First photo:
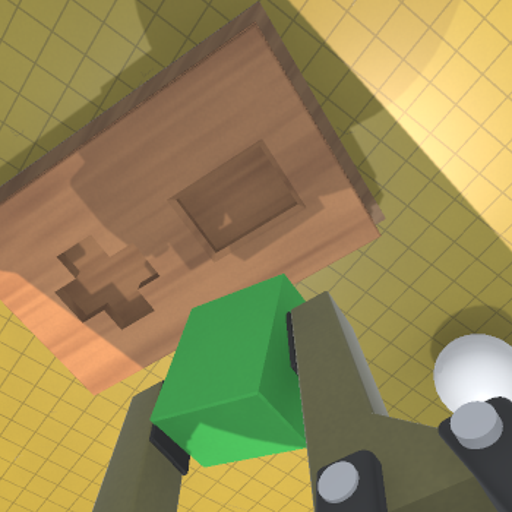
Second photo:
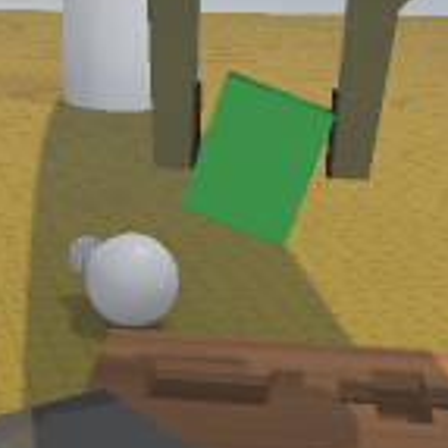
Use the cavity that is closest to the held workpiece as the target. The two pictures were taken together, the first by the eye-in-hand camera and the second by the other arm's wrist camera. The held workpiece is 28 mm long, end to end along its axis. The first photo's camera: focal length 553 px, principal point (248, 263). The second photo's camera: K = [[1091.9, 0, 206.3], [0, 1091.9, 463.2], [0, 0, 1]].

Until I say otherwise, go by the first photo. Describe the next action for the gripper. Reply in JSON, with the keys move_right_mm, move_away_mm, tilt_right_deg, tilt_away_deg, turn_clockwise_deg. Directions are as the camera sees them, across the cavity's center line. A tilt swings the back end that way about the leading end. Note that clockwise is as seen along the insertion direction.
{"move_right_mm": -5.3, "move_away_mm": -12.4, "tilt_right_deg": 10, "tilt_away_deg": -15, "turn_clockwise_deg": 0}
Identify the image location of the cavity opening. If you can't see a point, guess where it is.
(236, 204)
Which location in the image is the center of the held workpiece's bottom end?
(257, 315)
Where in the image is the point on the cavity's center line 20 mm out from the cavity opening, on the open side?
(234, 237)
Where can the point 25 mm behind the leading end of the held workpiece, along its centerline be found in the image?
(231, 421)
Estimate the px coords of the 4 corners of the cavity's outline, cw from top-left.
(175, 201), (260, 147), (298, 206), (215, 255)
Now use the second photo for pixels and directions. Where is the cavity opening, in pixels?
(209, 381)
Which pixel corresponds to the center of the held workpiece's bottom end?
(233, 221)
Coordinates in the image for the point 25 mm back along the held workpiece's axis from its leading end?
(276, 104)
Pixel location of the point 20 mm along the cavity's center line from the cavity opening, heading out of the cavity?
(213, 292)
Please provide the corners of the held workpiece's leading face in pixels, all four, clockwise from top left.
(185, 197), (283, 233), (284, 247), (179, 208)
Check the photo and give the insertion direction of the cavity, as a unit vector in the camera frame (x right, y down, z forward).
[-0.04, 0.88, 0.48]
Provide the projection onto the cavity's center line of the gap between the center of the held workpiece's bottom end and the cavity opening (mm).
31.1 mm
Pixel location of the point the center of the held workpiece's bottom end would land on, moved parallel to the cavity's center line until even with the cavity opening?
(225, 358)
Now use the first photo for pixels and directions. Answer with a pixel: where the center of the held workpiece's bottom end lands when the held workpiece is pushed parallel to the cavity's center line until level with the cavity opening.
(256, 250)
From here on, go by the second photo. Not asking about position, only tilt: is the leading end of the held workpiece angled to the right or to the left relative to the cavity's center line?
Left
